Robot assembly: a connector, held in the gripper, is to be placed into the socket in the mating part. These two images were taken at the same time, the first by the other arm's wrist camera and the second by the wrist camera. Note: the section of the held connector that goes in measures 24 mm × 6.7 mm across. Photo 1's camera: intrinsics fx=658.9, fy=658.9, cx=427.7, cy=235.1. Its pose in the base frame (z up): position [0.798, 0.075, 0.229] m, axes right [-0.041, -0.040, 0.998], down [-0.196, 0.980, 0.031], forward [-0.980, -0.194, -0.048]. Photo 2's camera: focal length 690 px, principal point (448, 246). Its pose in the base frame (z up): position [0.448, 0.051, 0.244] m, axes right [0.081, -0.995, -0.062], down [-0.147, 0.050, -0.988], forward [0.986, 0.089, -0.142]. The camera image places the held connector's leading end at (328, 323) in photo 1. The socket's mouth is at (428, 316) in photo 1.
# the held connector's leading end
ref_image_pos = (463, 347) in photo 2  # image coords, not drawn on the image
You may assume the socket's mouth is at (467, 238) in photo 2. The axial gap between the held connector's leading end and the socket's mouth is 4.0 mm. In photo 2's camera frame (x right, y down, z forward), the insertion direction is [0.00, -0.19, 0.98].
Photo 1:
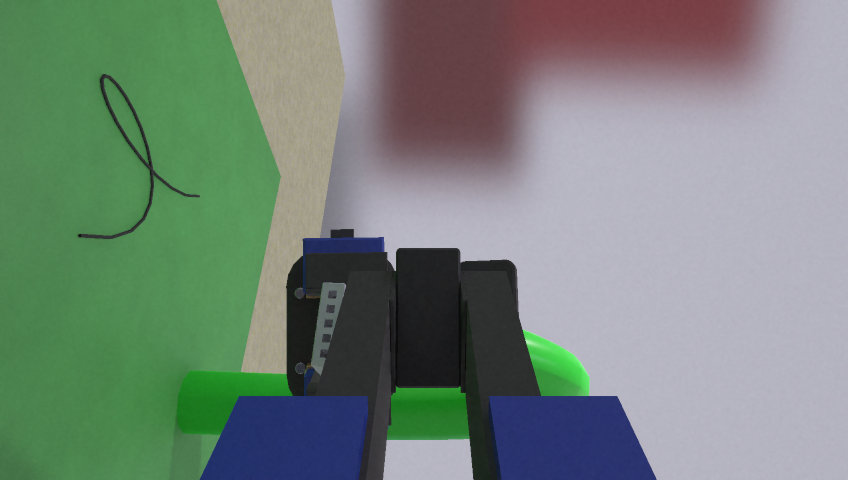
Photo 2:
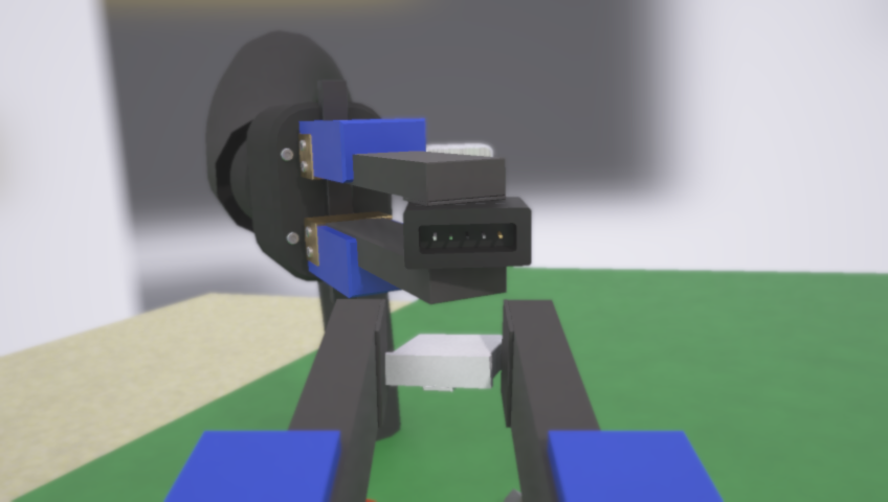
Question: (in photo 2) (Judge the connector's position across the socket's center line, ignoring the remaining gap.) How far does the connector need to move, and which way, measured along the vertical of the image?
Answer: 27.3 mm toward the top
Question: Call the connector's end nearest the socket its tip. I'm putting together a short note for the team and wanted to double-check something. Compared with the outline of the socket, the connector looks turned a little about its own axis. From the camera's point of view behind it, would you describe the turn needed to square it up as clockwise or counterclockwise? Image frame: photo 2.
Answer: Clockwise
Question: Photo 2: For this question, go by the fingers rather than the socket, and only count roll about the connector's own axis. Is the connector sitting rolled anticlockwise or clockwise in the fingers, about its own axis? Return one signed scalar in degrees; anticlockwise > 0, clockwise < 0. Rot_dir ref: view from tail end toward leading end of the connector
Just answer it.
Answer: 4
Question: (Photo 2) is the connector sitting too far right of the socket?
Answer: no
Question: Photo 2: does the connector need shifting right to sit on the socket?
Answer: yes
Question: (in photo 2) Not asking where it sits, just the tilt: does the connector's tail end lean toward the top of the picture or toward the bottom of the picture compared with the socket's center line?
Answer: up
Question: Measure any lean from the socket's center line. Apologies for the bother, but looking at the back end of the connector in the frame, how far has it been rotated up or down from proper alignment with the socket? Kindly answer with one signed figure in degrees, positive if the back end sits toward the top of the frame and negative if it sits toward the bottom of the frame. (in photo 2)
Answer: +3°
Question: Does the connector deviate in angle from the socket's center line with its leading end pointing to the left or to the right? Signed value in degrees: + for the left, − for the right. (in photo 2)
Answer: -19
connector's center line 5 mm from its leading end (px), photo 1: (332, 328)
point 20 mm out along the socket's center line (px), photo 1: (428, 316)
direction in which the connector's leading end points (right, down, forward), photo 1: [-0.07, -0.42, -0.90]
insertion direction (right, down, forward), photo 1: [0.00, -0.12, -0.99]
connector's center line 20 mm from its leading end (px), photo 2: (437, 369)
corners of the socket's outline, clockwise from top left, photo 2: (418, 225), (516, 222), (516, 251), (419, 254)
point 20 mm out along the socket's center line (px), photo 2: (470, 254)
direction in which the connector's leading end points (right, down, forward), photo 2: [0.32, -0.12, 0.94]
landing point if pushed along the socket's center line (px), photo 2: (462, 342)
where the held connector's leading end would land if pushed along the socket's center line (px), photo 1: (326, 323)
